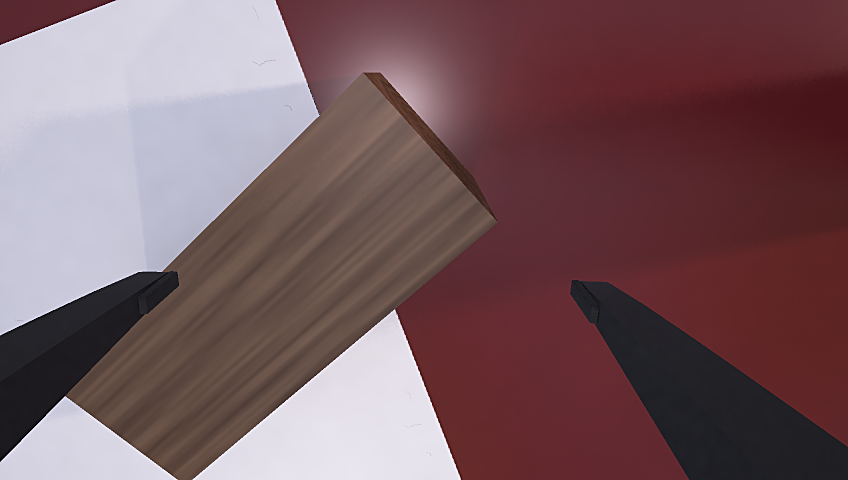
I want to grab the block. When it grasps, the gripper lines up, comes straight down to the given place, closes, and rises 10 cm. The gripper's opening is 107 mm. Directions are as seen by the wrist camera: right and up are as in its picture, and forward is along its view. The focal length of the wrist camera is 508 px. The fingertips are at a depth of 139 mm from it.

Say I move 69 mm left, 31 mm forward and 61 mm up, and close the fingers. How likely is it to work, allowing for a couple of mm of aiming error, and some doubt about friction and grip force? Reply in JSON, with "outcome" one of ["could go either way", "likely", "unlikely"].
{"outcome": "unlikely"}
